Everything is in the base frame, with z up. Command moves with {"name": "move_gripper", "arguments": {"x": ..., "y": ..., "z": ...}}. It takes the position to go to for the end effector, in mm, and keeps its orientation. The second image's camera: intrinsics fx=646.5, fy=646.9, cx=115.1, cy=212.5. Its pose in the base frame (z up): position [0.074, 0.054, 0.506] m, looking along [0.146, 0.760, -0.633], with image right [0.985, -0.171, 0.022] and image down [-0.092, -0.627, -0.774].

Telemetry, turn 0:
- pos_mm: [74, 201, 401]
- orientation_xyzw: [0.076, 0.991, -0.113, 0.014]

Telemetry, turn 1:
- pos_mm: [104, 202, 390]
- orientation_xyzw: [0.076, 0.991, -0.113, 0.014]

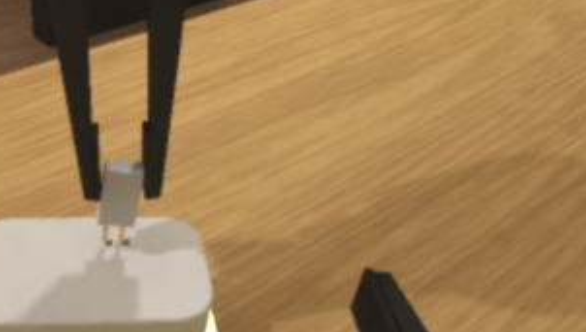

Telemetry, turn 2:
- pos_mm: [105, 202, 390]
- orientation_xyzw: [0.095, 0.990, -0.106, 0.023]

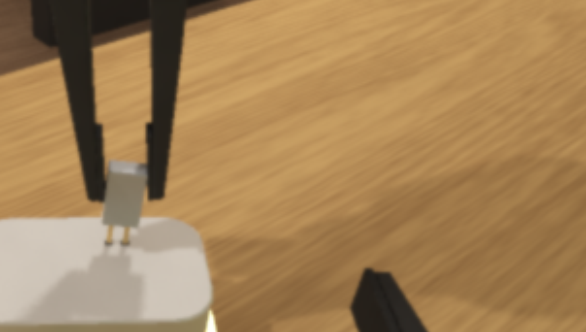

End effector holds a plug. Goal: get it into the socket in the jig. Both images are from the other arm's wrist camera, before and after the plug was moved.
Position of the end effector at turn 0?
[74, 201, 401]

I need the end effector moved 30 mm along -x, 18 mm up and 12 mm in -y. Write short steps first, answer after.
Now at [105, 202, 390]
Move by [-30, -12, 18]
x: 105 - 30 = 75
y: 202 - 12 = 190
z: 390 + 18 = 408
Answer: {"name": "move_gripper", "arguments": {"x": 75, "y": 190, "z": 408}}
